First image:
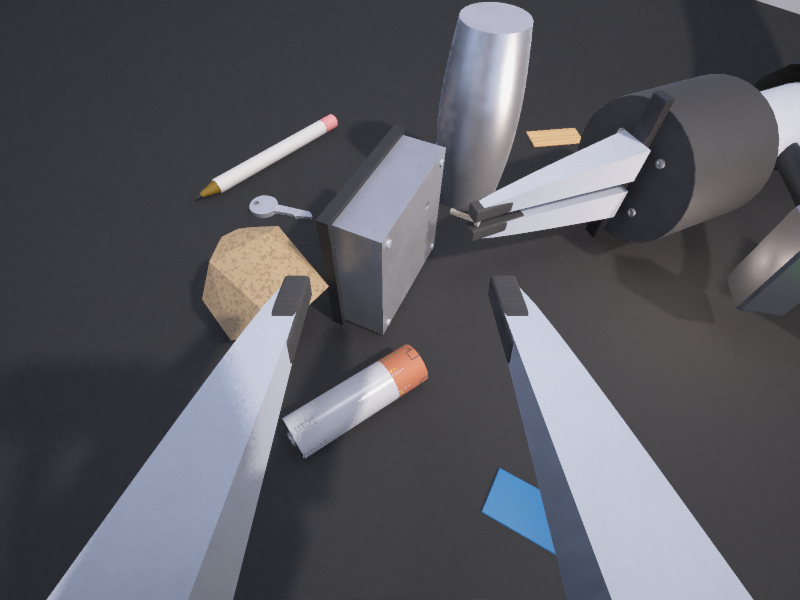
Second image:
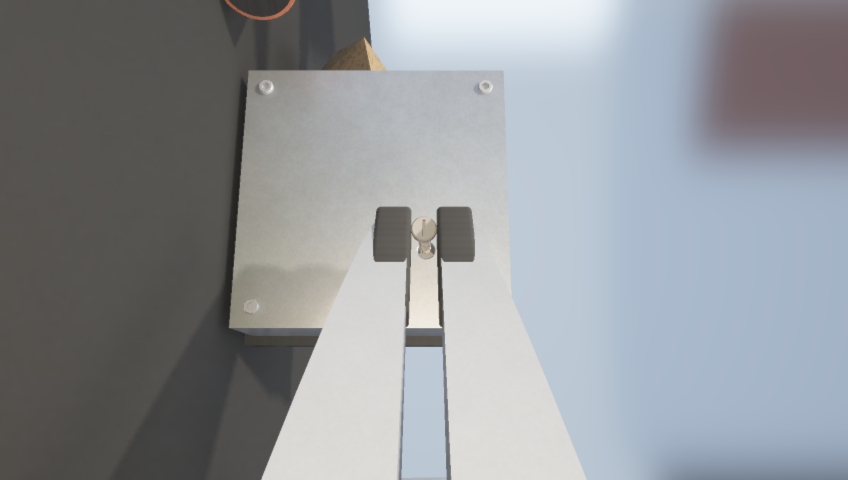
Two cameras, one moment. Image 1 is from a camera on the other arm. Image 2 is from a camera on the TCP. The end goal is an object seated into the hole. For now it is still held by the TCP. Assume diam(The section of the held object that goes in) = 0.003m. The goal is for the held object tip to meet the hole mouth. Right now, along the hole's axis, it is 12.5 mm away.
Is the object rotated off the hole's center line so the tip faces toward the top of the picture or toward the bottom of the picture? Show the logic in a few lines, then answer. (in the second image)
Tip at (425, 248)
10 mm back along its center line: (424, 236)
If it were straight, that would be at (425, 238)
The difference has a component of 2.1 px toward the top of the picture
At about 4.19 px/mm, that's 2.1 / 4.19 = 0.5 mm
Its rear end leans asin(0.5 / 10) = 3° that way, so its tip points toward the bottom of the picture
So: Down

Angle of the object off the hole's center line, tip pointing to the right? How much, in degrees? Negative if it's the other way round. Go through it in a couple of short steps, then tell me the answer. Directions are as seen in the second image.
Tip at (425, 248)
10 mm back along its center line: (424, 236)
If it were straight, that would be at (425, 238)
The difference has a component of 0.9 px to the left
At about 4.33 px/mm, that's 0.9 / 4.33 = 0.2 mm
Its rear end leans asin(0.2 / 10) = 1° that way, so its tip points to the right
So: 1

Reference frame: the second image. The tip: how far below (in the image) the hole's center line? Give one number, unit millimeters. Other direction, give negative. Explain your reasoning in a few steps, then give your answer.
Tip at (425, 248), hole at (426, 250)
Gap along the axis ≈ 12.5 mm
Pushed straight in, it lands at (425, 258)
Its miss has a component of 8.7 px toward the bottom of the picture
Scale that way ≈ 3.65 px/mm
Offset = 8.7 / 3.65 = 2.4 mm
So: 2.4

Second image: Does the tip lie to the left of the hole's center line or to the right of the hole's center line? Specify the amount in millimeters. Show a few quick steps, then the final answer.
Tip at (425, 248), hole at (426, 250)
Gap along the axis ≈ 12.5 mm
Pushed straight in, it lands at (425, 258)
Its miss has a component of 1.0 px to the left
Scale that way ≈ 3.74 px/mm
Offset = 1.0 / 3.74 = 0.3 mm
So: 0.3 mm left
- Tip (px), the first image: (450, 210)
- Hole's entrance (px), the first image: (427, 205)
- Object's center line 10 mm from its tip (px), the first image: (468, 217)
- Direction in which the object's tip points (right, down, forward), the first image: [-0.88, -0.40, 0.24]
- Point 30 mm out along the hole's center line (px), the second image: (426, 219)
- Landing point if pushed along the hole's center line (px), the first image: (428, 203)

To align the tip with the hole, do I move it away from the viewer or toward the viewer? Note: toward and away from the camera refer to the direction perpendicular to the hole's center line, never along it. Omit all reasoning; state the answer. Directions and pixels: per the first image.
Toward

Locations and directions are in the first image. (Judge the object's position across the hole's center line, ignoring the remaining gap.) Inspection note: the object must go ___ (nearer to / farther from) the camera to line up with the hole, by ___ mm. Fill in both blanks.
Nearer to, 1.9 mm
